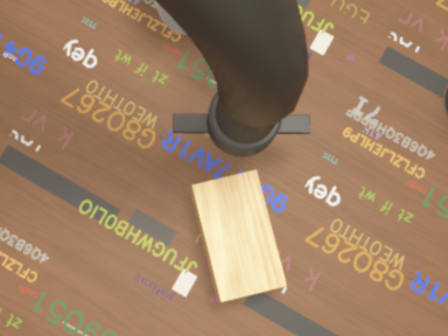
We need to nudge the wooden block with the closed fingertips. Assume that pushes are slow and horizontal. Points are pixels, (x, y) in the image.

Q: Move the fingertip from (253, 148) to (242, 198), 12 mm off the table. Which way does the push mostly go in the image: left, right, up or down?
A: down

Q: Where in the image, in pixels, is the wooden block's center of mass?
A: (236, 236)

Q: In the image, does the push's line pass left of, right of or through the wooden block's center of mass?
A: Through it

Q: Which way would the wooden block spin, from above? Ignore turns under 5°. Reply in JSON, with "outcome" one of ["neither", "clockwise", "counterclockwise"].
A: {"outcome": "neither"}
